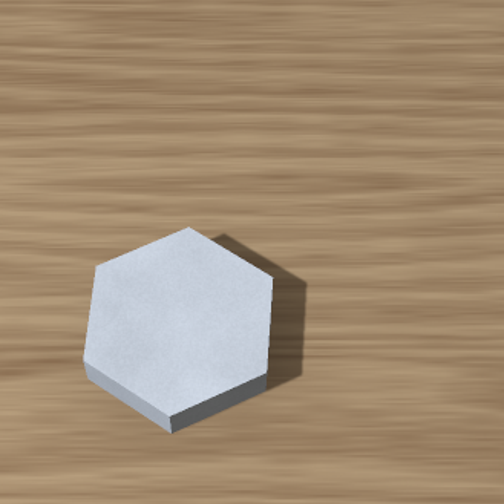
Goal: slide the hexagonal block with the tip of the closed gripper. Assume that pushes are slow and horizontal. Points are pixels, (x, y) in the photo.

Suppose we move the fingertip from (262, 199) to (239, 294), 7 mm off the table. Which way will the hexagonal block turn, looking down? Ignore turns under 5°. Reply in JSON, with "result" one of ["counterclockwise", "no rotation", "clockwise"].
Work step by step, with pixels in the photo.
In the photo, it goes mostly down.
The center of mass is at (180, 328).
The push's line passes right of the center of mass.
Pushing down, right of the center of mass, turns it clockwise.
Answer: {"result": "clockwise"}
